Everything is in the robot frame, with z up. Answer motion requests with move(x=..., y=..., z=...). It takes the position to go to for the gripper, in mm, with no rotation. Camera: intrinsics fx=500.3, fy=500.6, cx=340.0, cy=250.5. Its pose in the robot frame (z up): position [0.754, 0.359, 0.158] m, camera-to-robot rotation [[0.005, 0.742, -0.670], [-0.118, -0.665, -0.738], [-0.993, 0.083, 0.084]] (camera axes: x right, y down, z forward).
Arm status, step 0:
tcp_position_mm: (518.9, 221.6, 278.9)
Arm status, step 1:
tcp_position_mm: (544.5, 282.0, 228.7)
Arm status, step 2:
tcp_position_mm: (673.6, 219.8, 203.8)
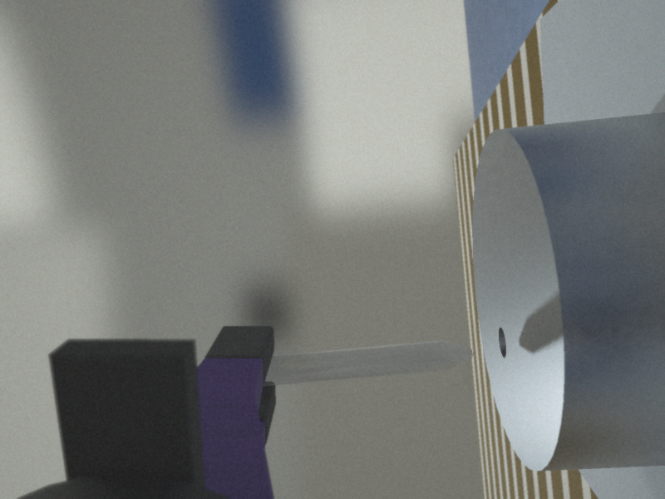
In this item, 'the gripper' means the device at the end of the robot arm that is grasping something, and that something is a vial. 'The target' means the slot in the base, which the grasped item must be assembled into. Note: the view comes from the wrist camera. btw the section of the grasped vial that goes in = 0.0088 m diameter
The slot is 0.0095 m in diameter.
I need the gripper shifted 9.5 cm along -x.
move(x=578.6, y=219.8, z=203.8)

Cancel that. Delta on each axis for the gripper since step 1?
(129.1, -62.2, -24.9)
